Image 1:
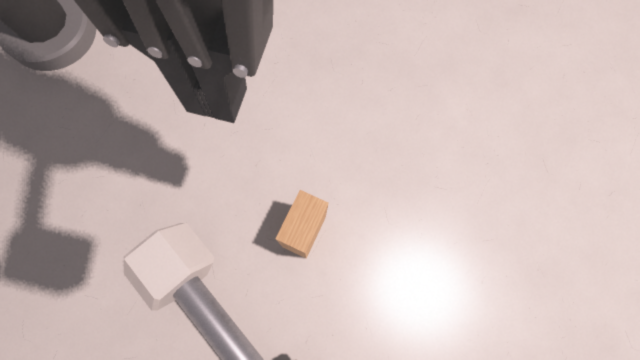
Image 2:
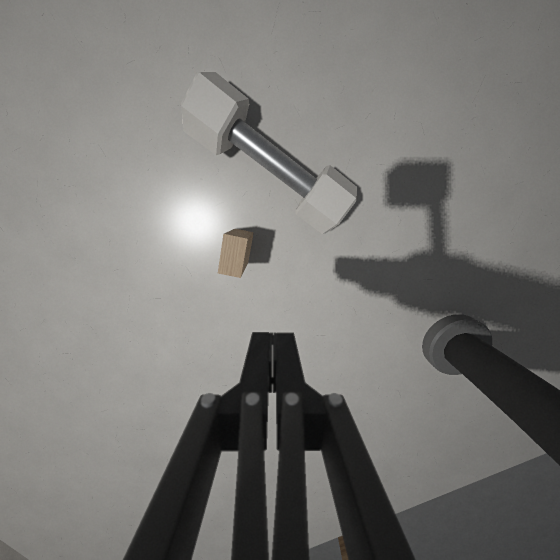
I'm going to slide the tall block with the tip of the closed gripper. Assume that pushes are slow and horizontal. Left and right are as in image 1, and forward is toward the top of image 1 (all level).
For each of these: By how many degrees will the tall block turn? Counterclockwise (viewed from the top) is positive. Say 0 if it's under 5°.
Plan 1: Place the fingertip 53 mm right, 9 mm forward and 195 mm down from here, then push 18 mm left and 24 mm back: 12
